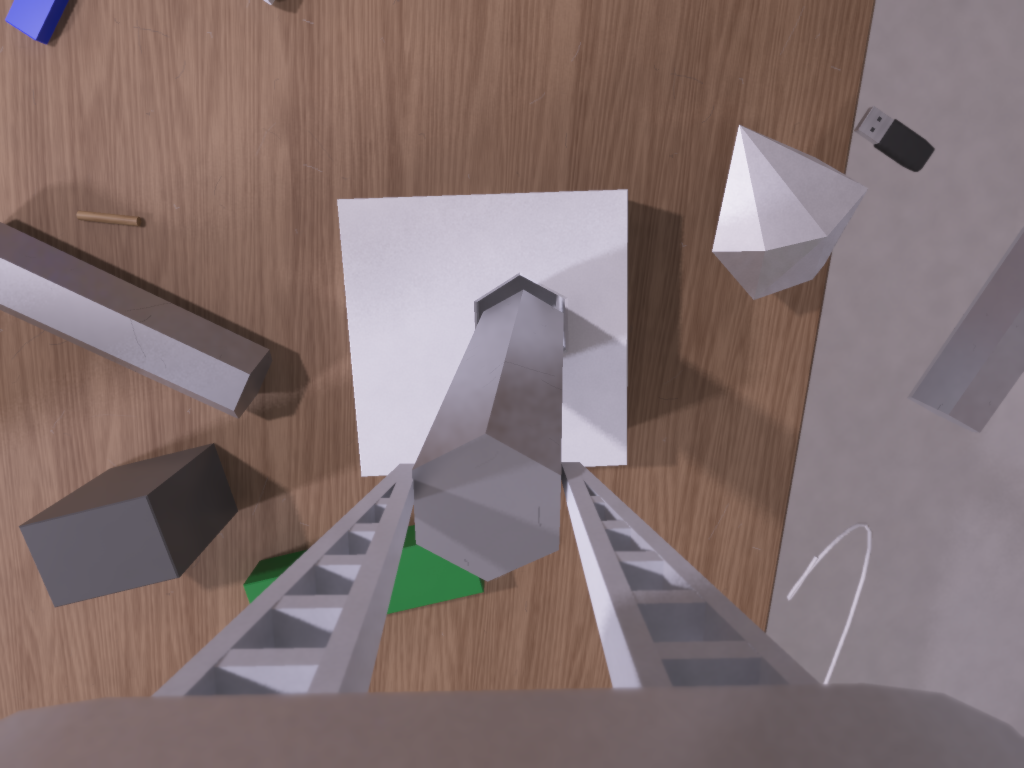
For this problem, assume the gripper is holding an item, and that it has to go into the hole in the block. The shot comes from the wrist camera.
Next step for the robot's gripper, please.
Swing the item's back end 6° right and 8° up in the image, pivoting on its leading end. Roll it 2° counterclockwise, as seen from its back end. Move the item 2 mm up in the image. Then slide it straight in.
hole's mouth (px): (521, 326)
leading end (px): (523, 334)
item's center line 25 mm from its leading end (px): (519, 353)
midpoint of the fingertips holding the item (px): (490, 470)
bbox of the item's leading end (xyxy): [483, 292, 563, 375]
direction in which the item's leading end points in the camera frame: [0.07, -0.35, 0.93]
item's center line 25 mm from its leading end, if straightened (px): (526, 344)
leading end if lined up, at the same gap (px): (522, 330)
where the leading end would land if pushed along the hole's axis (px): (521, 330)
